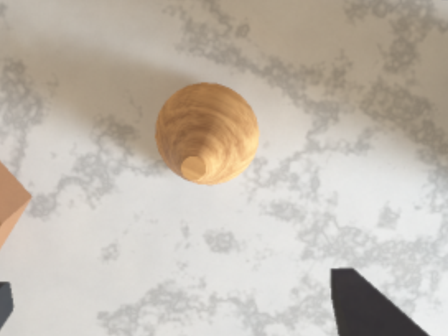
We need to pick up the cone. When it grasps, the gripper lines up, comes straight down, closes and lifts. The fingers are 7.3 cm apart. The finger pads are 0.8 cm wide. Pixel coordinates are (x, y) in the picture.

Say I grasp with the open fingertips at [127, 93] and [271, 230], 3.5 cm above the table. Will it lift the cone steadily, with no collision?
Yes.
